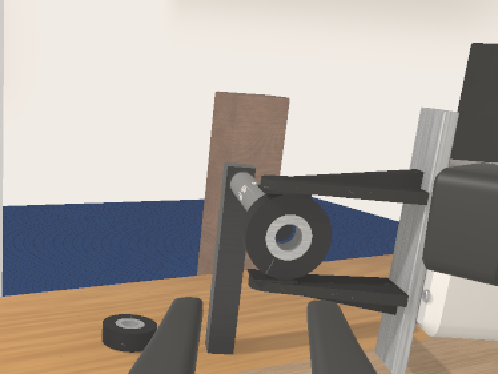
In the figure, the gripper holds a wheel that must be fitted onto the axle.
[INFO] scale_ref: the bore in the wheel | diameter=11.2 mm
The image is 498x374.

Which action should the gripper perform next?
It's lined up and straight, so push it straight on.
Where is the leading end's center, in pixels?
(282, 230)
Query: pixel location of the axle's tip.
(282, 230)
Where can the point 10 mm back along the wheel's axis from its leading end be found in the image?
(287, 236)
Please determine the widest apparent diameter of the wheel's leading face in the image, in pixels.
85 px
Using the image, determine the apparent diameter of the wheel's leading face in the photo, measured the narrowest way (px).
79 px
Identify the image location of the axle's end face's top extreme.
(282, 219)
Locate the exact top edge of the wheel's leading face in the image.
(284, 188)
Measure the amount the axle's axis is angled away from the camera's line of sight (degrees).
18°
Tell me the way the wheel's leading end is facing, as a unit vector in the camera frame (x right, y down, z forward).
[-0.07, -0.32, 0.95]
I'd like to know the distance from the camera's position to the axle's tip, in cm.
29.9 cm
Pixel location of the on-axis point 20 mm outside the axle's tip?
(292, 241)
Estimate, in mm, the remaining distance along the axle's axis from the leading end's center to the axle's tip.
0.6 mm
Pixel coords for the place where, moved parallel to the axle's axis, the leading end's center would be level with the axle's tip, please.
(282, 230)
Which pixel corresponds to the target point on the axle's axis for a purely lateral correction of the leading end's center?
(282, 230)
